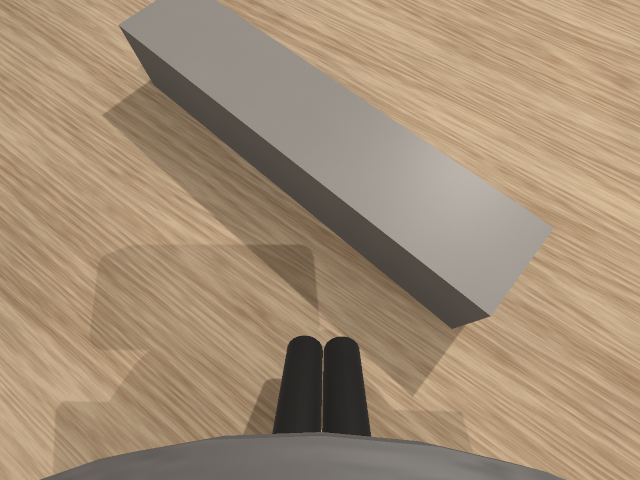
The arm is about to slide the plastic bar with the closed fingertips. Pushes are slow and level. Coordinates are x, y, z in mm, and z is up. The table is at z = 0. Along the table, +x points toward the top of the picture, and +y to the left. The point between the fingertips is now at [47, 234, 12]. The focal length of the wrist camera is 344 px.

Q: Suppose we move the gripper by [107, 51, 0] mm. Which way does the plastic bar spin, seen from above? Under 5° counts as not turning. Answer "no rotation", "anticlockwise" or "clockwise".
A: clockwise

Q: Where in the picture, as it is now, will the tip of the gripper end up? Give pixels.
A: [191, 63]

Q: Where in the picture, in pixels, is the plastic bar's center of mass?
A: [308, 140]

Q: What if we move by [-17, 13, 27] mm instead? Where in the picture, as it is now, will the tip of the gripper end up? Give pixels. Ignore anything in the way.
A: [252, 435]

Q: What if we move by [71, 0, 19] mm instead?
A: [322, 99]
